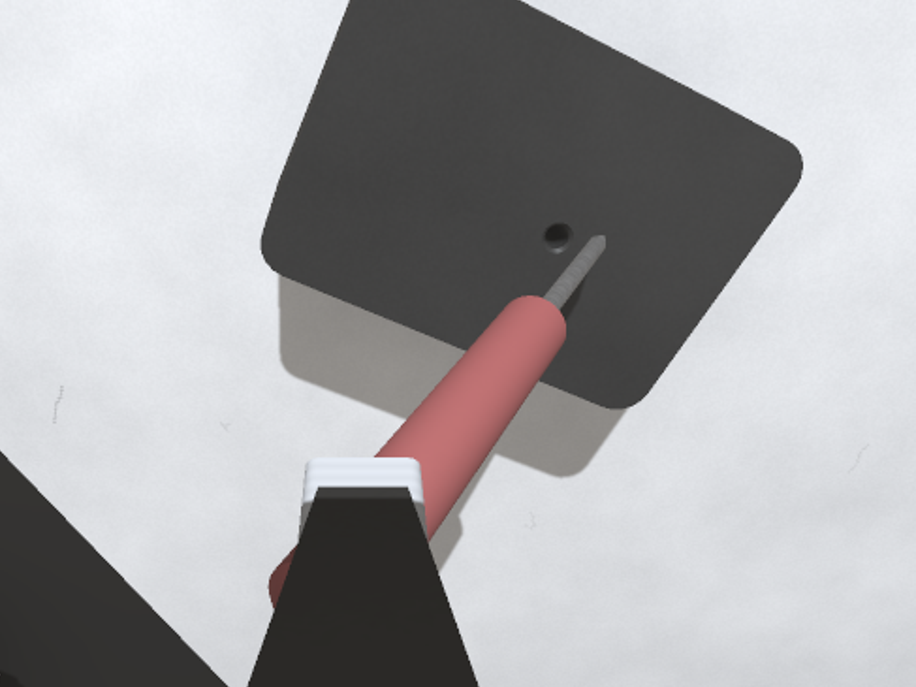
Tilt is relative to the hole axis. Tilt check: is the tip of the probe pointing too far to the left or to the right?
right

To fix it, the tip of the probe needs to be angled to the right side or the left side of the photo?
It needs to be angled to the left side.

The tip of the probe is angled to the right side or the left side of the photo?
It is angled to the right side.

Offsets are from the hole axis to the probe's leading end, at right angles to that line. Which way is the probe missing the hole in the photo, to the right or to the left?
It's missing it to the right.

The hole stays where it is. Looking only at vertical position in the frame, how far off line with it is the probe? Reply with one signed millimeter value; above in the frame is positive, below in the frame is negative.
+3.0 mm
